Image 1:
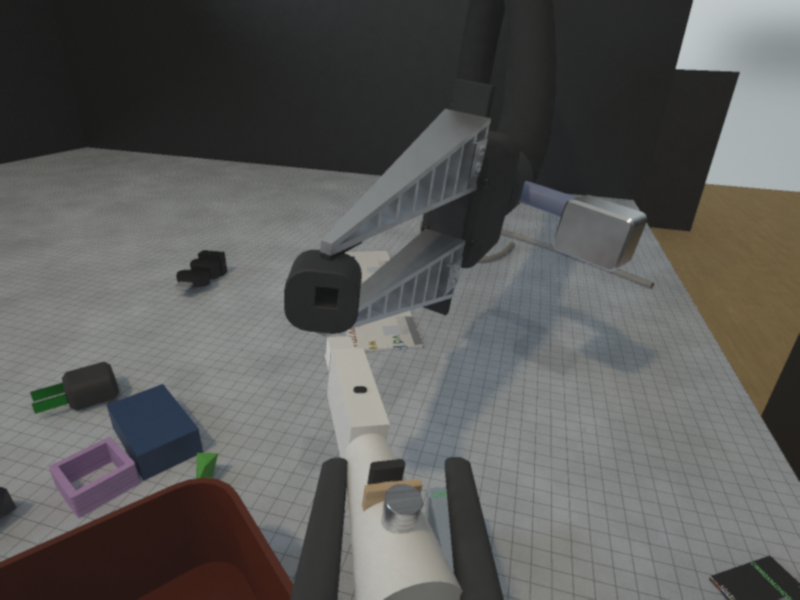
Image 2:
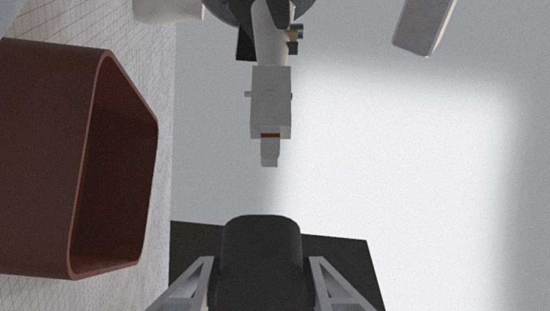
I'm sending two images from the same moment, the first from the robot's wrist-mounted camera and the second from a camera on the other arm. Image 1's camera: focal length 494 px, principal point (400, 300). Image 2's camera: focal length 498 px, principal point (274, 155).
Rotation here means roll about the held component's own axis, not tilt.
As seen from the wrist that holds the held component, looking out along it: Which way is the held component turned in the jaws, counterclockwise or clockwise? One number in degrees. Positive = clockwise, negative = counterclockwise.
8

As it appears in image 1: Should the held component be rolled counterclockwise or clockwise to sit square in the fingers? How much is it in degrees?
8° counterclockwise

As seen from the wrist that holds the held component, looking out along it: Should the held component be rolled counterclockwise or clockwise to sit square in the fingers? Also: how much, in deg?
8° counterclockwise
